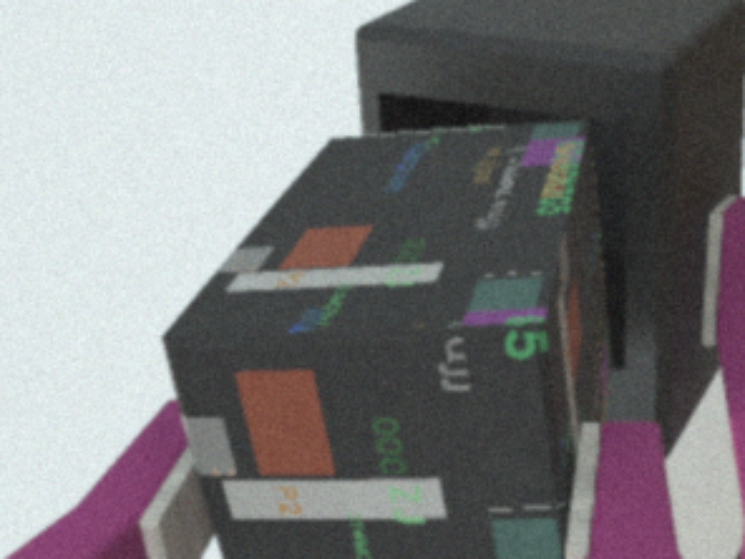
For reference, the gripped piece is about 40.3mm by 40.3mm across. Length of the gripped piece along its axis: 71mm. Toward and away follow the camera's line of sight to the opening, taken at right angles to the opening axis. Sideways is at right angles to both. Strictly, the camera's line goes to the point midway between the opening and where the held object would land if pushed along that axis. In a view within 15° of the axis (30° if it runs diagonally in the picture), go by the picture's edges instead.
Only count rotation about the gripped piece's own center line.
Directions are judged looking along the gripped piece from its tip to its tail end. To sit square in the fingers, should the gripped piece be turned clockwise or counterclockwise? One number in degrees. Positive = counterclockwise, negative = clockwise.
5
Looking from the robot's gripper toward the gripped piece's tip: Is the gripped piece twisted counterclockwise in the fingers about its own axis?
yes
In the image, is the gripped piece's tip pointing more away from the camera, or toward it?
away
